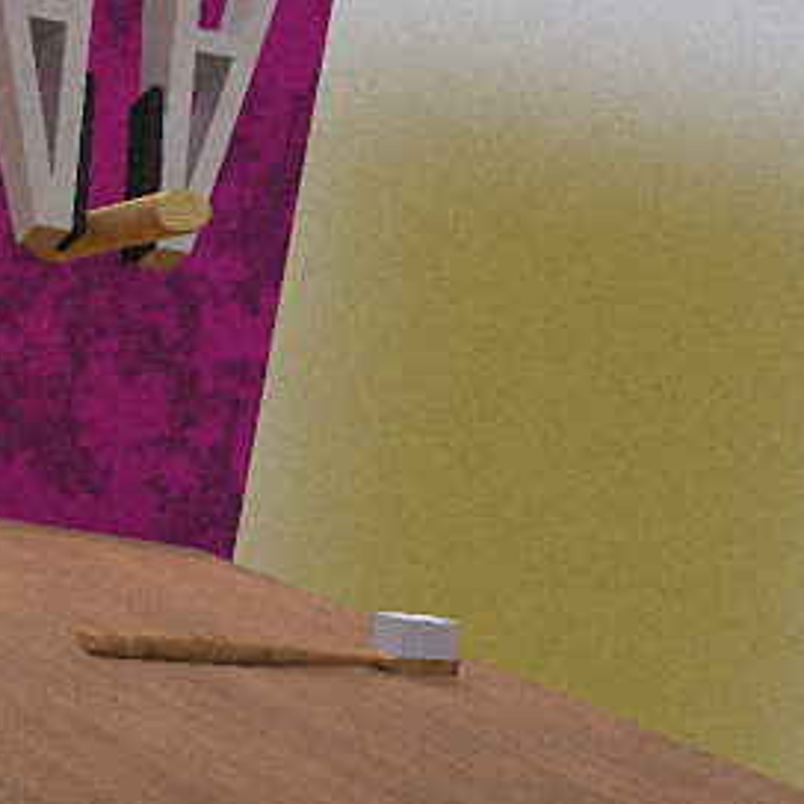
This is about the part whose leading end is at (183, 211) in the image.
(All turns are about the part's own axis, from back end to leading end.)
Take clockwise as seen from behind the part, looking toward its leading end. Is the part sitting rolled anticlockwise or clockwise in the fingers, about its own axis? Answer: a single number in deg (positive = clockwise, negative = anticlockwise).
+12
